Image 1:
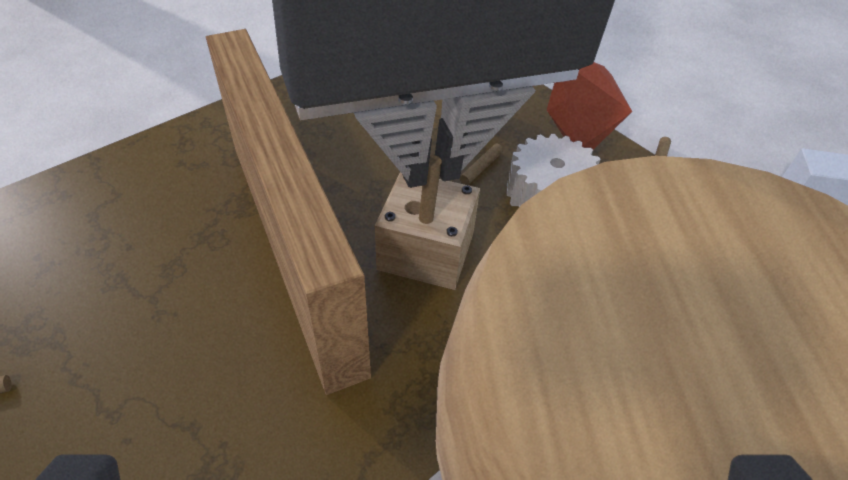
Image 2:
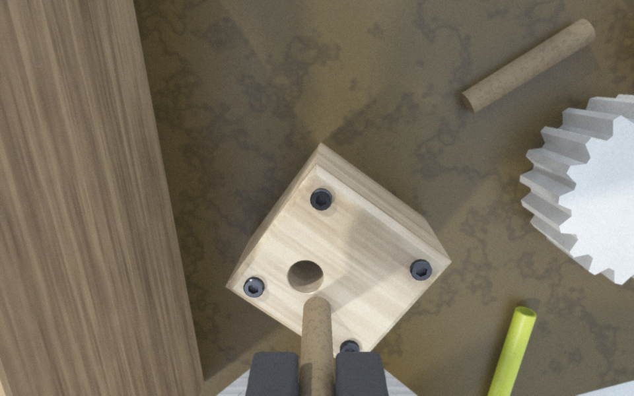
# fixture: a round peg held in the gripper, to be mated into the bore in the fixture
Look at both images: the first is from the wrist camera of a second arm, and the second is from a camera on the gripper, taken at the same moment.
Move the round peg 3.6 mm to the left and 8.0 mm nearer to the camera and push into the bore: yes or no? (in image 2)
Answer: No. Tilt the round peg's rear end 3° to the left, pivoting on its tip. Then make that move, and slide it straight in.
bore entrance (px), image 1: (414, 207)
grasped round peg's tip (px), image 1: (426, 218)
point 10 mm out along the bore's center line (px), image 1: (414, 192)
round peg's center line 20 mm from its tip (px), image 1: (430, 186)
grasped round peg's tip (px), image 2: (317, 308)
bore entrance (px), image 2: (305, 277)
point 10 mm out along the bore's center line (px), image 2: (302, 298)
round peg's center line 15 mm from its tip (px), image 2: (317, 347)
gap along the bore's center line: 0.3 mm
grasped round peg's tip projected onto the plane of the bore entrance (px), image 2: (317, 308)
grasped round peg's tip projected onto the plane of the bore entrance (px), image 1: (426, 218)
